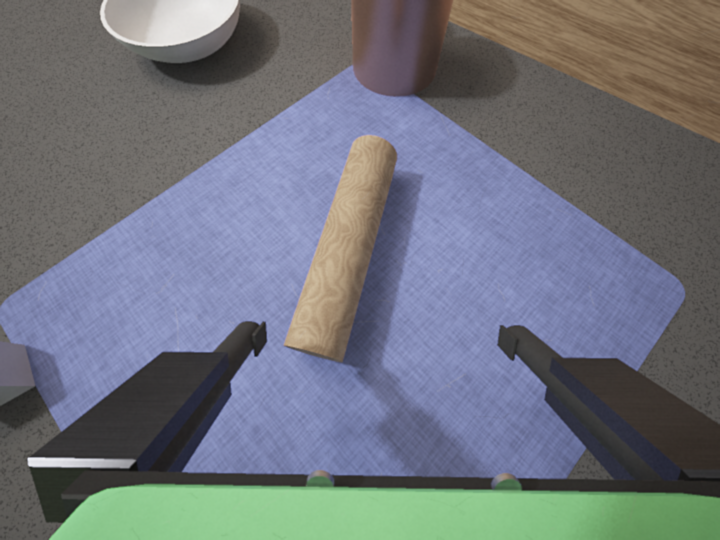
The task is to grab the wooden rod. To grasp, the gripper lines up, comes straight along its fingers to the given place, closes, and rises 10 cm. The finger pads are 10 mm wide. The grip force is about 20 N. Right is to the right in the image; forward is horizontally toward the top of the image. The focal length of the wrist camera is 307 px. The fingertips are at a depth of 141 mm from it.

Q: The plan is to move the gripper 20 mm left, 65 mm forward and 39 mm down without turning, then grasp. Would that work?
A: Yes

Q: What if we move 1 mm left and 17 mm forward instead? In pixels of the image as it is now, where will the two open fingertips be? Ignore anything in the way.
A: (268, 295) and (489, 298)

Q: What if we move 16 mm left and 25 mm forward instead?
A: (240, 280) and (457, 283)
